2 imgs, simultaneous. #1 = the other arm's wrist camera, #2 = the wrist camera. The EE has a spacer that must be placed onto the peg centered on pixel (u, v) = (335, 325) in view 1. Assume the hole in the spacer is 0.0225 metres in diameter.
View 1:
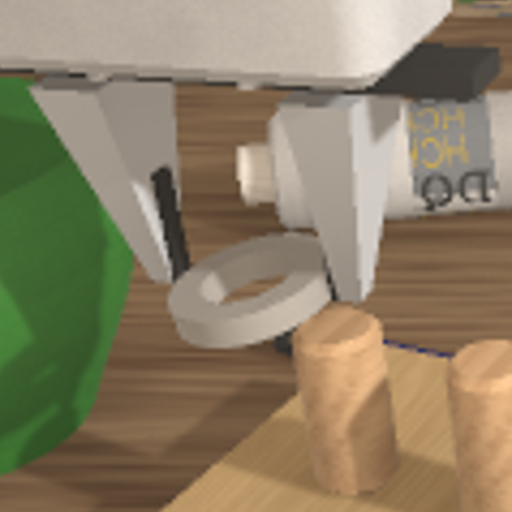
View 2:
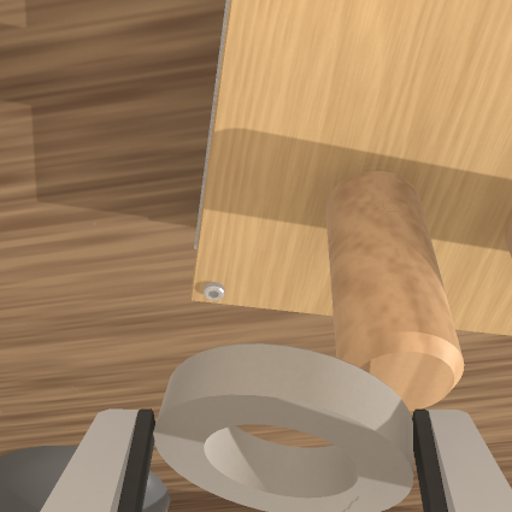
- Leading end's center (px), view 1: [259, 302]
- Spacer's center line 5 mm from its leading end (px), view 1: [251, 283]
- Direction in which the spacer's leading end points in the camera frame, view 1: [0.21, 0.85, 0.48]
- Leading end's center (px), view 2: [287, 412]
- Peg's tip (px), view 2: [402, 383]
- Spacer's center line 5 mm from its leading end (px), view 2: [282, 447]
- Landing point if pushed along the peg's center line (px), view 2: [287, 384]
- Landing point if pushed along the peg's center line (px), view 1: [262, 318]
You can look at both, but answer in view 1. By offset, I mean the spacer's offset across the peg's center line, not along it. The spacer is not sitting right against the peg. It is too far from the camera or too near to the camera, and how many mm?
Too far from the camera, by 9.0 mm.
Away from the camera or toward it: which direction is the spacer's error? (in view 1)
Away from the camera.
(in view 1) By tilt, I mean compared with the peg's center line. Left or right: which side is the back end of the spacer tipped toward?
Left
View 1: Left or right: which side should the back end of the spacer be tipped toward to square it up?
Right
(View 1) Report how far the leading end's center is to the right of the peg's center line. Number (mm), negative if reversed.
-15.9
